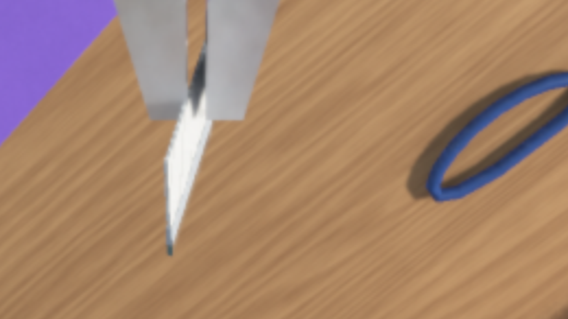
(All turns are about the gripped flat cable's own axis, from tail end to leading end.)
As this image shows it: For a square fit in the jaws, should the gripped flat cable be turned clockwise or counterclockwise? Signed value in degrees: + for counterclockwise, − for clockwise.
16
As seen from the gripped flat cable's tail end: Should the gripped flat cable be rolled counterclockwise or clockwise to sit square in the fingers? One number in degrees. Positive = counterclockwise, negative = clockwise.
16
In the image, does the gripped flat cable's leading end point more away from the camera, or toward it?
away
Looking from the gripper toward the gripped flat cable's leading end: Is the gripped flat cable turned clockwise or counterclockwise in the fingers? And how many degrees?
clockwise, 16°
